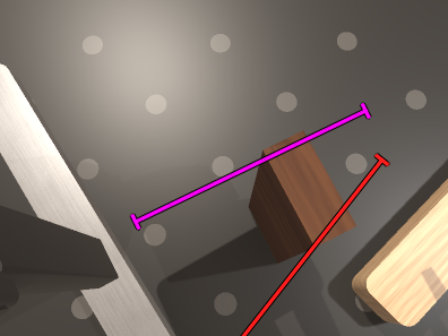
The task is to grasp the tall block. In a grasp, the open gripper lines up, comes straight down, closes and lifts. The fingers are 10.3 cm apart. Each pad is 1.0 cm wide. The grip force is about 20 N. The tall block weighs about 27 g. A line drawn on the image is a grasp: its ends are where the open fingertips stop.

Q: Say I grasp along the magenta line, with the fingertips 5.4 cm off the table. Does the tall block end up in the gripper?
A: No
